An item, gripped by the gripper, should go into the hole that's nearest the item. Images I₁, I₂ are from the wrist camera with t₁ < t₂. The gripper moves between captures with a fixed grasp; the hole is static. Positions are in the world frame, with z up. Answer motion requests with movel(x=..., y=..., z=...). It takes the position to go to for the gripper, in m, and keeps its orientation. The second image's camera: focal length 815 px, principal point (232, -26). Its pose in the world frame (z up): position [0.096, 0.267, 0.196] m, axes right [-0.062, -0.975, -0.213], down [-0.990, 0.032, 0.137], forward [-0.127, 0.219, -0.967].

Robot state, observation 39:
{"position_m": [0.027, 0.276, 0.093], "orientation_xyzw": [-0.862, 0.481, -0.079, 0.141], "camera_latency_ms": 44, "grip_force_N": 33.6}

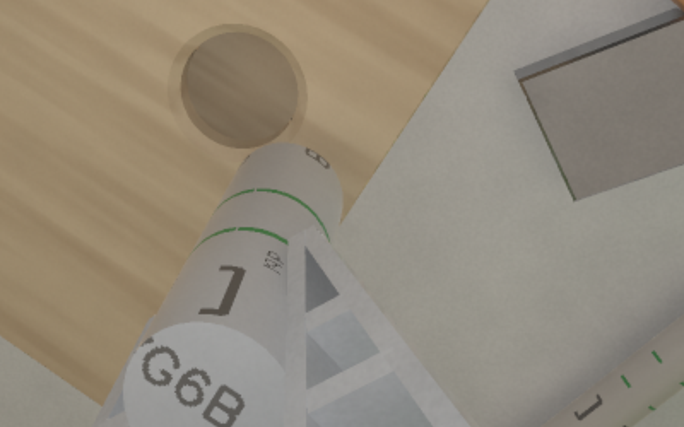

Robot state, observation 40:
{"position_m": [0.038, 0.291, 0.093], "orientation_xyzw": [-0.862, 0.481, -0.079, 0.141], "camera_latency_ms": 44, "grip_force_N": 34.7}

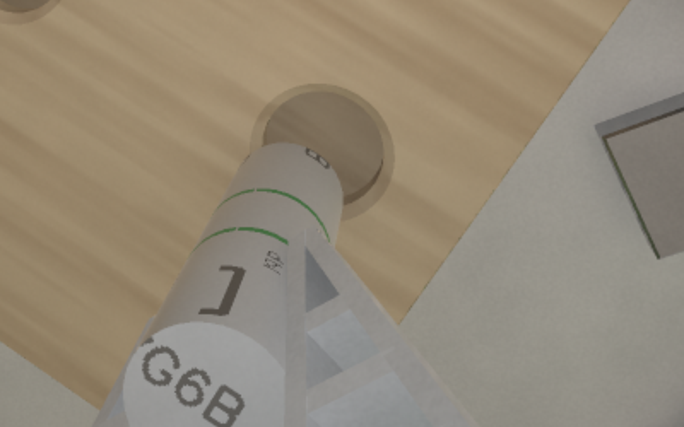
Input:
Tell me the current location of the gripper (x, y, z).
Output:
[0.038, 0.291, 0.093]

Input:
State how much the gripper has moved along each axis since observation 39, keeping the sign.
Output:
[0.011, 0.015, 0.000]

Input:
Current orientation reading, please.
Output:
[-0.862, 0.481, -0.079, 0.141]
